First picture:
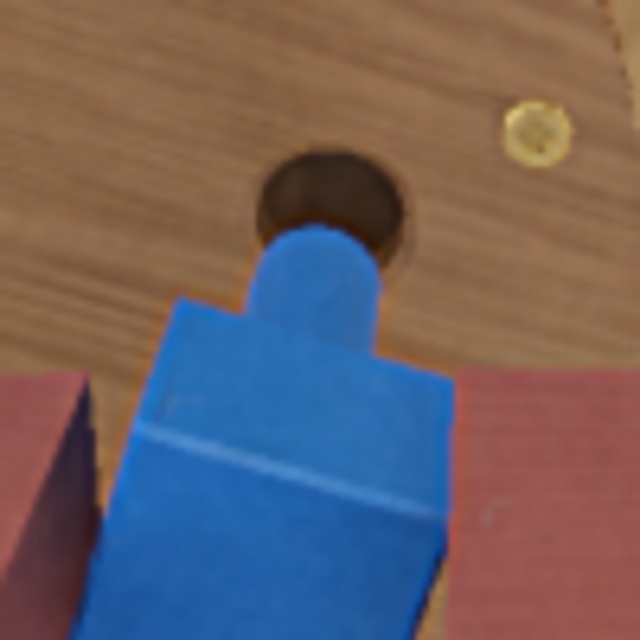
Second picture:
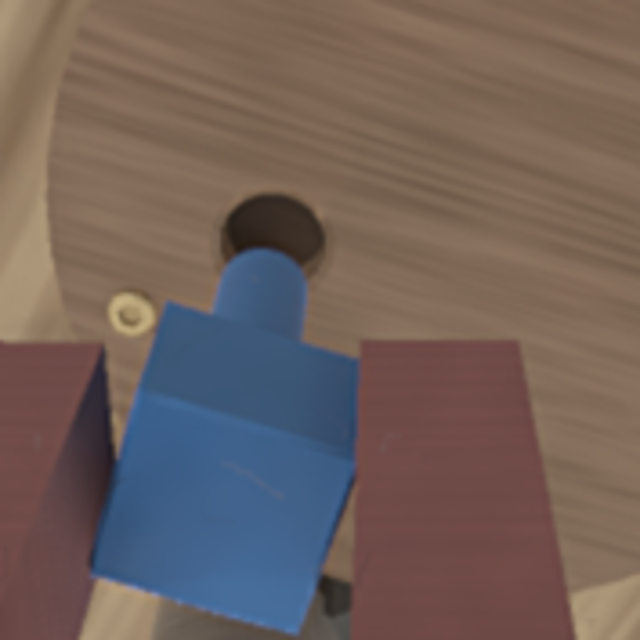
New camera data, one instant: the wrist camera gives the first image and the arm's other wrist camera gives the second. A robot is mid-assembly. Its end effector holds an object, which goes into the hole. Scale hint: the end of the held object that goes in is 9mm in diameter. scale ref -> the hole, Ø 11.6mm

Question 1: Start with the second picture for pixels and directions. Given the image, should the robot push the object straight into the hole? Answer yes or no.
Yes. It's lined up and straight, so guide it straight in.
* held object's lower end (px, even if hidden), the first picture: [318, 280]
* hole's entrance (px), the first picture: [329, 224]
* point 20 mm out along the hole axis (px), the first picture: [307, 331]
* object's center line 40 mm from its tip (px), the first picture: [259, 571]
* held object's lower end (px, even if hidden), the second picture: [264, 286]
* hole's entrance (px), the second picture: [271, 246]
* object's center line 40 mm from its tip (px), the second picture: [224, 492]
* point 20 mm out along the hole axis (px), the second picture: [257, 323]
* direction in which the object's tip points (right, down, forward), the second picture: [-0.01, -0.35, 0.94]
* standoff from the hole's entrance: 11 mm
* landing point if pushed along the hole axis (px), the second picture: [271, 246]
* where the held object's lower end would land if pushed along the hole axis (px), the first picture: [329, 224]
